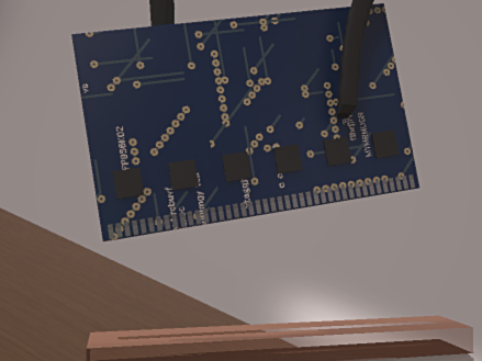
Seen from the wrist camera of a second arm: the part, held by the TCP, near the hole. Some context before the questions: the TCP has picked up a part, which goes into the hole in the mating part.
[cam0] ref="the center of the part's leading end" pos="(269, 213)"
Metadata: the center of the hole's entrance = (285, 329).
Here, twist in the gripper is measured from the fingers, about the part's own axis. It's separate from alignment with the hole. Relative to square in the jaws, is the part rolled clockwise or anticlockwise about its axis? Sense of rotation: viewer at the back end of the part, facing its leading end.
anticlockwise
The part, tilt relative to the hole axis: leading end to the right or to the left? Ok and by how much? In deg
right, 10 deg
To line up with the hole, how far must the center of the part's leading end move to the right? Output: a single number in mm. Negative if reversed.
+4.1
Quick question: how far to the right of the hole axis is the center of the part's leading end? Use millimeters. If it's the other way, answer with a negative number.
-4.1
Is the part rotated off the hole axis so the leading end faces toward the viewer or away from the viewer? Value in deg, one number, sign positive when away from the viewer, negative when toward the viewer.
-1
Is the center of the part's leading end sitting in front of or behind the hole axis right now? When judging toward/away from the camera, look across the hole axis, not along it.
in front
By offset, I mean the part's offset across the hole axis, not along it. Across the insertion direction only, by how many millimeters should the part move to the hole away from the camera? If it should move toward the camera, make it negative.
+4.0 mm
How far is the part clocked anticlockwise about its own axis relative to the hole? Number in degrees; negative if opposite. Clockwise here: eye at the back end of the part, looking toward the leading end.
-2
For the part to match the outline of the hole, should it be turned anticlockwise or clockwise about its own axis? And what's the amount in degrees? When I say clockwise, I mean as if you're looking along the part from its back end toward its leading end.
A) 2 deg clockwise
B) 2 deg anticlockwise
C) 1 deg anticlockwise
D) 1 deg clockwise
B
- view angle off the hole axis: 78 deg
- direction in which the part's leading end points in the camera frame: [0.17, 0.98, -0.07]
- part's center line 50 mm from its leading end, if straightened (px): (269, 26)
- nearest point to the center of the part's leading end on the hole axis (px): (285, 213)
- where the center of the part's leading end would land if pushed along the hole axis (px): (269, 333)
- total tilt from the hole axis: 10 deg
